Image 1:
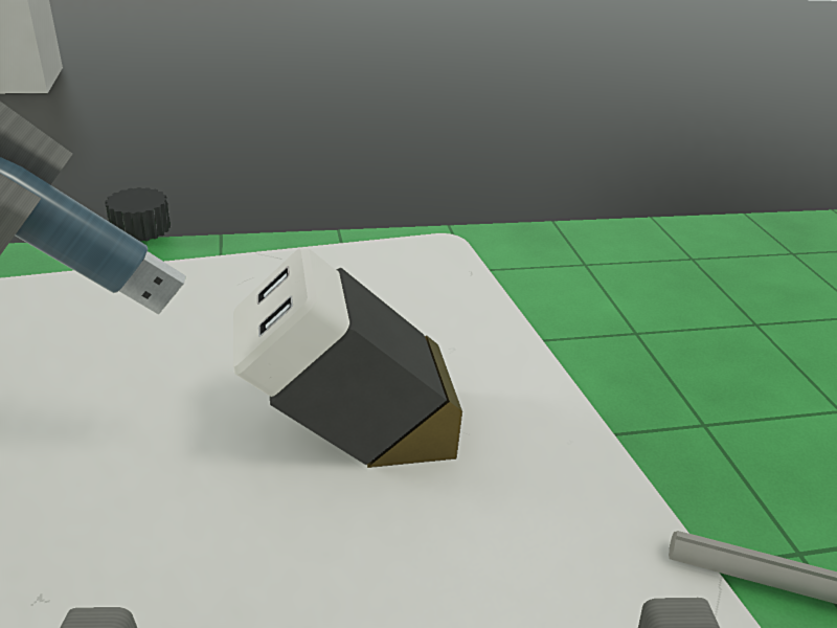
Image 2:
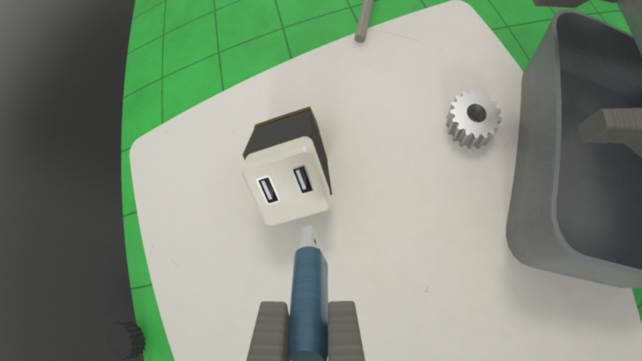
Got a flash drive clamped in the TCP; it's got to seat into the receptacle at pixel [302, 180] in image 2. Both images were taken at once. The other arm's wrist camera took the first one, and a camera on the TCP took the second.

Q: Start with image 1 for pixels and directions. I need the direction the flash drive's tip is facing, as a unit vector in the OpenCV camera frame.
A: [0.73, 0.52, 0.44]
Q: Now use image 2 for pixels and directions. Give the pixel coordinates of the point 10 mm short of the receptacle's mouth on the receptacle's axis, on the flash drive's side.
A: [302, 191]
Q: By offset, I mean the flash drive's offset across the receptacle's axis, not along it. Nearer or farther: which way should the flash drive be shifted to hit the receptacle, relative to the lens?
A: Nearer
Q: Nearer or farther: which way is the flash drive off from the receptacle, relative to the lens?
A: Farther
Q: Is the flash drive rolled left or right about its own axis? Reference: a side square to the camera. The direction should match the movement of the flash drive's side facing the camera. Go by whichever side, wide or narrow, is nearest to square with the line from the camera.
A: Left
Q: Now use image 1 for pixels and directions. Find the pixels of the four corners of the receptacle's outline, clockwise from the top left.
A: [259, 325], [290, 296], [291, 306], [260, 335]
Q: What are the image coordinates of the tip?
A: [172, 295]
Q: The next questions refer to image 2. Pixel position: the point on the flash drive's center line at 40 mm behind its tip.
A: [309, 326]
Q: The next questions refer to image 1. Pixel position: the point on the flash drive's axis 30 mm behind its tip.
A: [66, 230]
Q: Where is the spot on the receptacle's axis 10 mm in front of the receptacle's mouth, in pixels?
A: [247, 296]
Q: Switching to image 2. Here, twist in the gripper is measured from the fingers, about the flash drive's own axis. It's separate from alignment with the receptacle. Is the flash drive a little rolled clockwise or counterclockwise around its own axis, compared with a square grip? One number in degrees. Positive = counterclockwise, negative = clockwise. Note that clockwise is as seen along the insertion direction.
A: 17
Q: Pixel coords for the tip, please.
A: [312, 237]
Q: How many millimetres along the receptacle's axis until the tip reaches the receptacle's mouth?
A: 24 mm
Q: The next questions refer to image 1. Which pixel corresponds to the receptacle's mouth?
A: [275, 316]
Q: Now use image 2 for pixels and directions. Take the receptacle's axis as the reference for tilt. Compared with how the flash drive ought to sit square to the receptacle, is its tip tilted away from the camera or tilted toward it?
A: Toward it
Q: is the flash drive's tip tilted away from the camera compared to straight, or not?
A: no
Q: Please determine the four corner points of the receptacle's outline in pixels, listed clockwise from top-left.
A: [292, 169], [303, 165], [313, 190], [302, 193]
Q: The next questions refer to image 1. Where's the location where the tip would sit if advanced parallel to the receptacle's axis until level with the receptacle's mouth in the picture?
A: [244, 343]
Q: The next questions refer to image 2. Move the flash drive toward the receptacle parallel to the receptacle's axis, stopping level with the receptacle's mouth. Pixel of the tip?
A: [311, 204]
